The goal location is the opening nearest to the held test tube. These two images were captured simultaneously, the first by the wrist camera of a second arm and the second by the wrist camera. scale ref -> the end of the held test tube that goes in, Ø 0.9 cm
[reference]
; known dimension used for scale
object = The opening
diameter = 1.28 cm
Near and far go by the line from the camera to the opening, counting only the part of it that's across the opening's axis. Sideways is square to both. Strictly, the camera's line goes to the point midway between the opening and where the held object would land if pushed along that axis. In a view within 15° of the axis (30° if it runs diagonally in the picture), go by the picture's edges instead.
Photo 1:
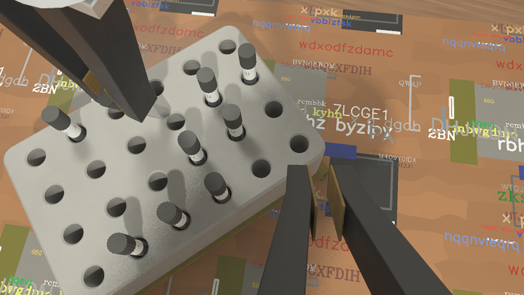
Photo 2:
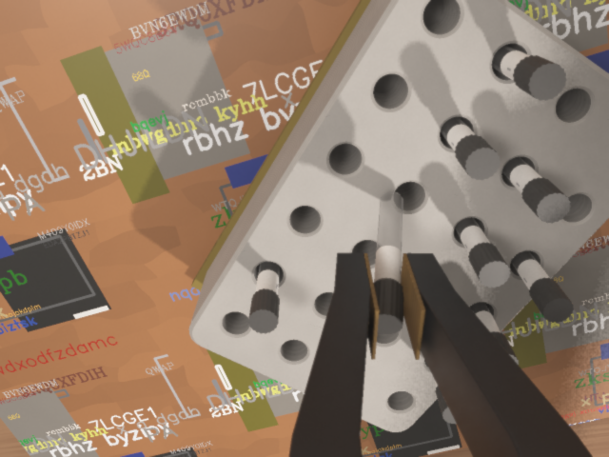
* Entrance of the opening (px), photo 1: (175, 120)
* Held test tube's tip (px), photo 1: (164, 113)
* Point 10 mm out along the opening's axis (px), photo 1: (171, 115)
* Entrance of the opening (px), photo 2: (409, 197)
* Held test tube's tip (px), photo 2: (391, 199)
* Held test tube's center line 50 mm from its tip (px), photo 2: (386, 301)
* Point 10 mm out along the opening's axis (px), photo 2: (414, 207)
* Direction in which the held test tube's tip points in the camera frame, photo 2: [0.14, -0.72, 0.68]
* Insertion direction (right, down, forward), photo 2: [0.00, -0.45, 0.89]
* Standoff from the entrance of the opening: 3.4 mm
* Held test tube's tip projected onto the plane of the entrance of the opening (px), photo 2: (390, 195)
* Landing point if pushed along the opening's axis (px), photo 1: (166, 115)
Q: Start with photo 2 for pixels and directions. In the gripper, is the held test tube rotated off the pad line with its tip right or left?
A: Right
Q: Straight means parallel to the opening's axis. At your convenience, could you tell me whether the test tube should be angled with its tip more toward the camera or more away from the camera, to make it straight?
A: Away
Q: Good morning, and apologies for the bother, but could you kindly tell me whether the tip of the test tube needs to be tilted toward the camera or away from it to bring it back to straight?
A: Away
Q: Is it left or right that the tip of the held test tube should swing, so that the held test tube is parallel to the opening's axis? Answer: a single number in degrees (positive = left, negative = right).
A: 15
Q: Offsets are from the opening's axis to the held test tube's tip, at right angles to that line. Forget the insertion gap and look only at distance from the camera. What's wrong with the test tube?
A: Too close to the camera.
